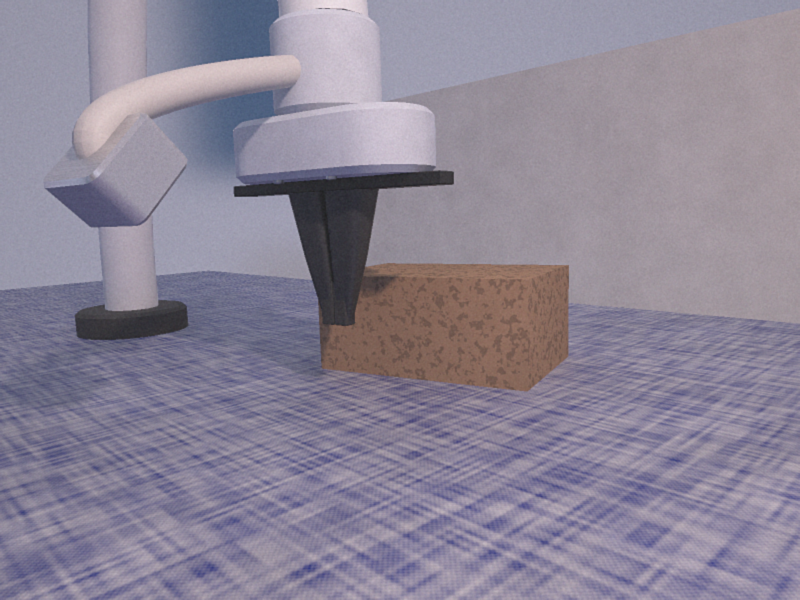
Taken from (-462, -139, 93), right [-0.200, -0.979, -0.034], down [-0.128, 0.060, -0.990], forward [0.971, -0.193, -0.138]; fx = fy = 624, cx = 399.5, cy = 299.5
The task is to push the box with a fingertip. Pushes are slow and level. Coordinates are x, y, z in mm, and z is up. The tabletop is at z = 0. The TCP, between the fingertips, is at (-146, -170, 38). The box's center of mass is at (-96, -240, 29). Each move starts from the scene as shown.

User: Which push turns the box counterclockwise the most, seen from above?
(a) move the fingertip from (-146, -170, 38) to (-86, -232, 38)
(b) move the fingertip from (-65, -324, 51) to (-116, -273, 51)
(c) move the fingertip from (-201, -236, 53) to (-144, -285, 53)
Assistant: (c)

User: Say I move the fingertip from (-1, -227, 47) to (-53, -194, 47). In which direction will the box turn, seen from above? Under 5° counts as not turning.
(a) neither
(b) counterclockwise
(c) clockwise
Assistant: b

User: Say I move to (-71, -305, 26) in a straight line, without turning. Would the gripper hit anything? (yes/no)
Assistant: yes

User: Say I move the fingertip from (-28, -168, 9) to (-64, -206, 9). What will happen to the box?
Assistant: It slides along with almost no turn.

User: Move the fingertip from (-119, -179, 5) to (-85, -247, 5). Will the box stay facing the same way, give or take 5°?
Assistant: No

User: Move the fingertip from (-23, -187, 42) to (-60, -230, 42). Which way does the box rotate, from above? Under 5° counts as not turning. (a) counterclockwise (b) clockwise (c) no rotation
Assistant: b
